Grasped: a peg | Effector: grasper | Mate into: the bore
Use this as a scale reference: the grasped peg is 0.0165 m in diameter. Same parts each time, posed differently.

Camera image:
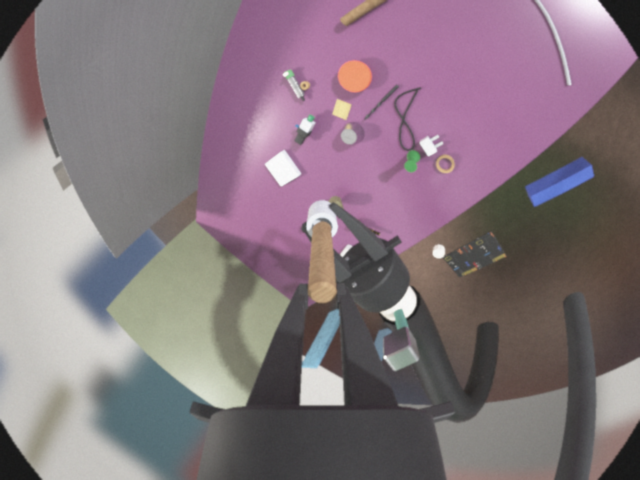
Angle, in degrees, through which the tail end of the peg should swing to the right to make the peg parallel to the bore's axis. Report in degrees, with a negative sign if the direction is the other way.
0.0
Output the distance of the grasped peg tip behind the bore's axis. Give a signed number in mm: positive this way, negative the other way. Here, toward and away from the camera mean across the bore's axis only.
0.0
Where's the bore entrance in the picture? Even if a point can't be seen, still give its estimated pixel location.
(322, 227)
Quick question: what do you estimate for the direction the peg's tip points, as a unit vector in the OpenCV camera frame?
[0.01, -0.49, 0.87]

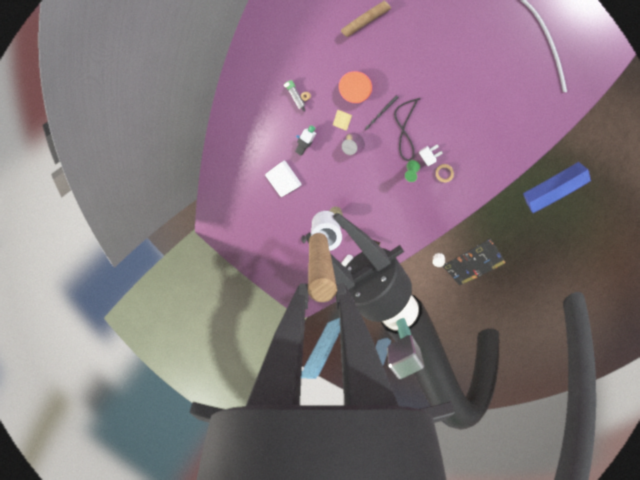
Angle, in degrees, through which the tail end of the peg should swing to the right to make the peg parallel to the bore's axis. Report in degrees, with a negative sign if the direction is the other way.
-1.9
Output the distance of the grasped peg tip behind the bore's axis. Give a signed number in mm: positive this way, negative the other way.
2.2
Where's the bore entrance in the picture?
(326, 237)
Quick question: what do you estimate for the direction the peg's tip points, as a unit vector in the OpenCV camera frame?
[-0.03, -0.35, 0.93]

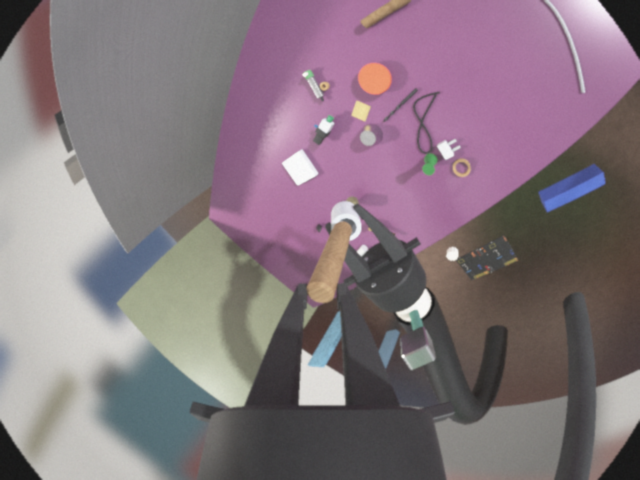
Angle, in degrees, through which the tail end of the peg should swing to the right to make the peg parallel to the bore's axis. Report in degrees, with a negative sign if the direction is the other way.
10.9
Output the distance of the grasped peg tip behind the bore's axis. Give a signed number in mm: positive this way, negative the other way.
-3.5
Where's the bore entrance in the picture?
(346, 227)
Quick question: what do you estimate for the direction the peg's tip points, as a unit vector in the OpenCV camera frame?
[0.24, -0.49, 0.84]

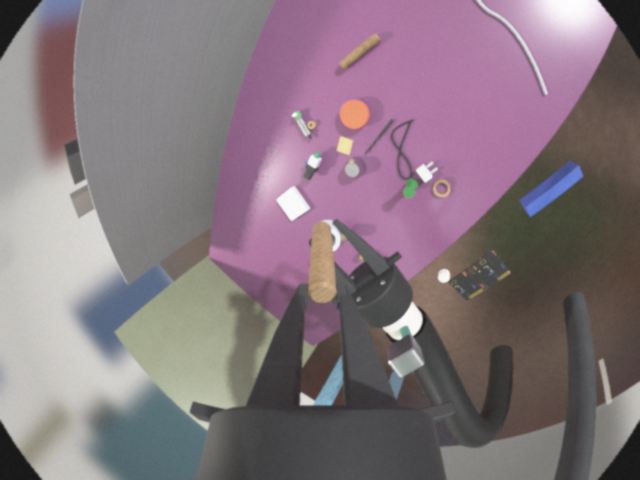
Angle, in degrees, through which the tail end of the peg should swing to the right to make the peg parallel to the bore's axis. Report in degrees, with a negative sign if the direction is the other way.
-3.5
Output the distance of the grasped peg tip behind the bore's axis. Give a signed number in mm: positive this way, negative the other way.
-17.3
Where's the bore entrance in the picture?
(326, 240)
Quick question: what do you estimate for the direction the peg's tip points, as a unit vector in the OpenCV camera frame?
[0.01, -0.49, 0.87]

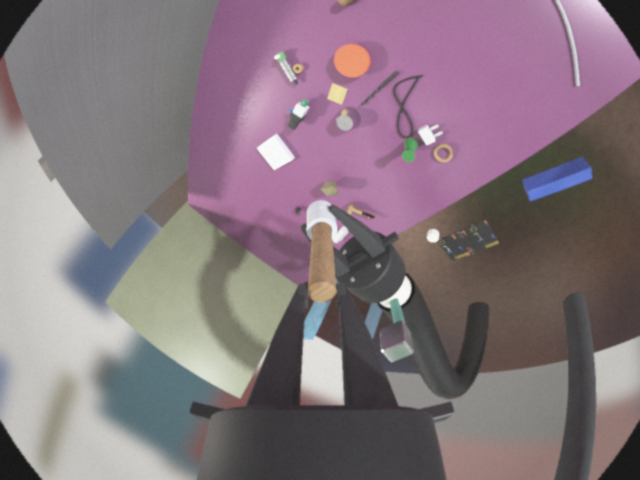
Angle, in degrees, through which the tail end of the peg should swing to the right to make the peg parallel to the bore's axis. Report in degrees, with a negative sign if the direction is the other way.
1.9
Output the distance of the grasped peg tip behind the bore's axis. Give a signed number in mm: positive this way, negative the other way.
-3.7
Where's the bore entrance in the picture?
(321, 230)
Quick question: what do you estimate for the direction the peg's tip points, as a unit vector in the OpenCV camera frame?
[0.01, -0.49, 0.87]
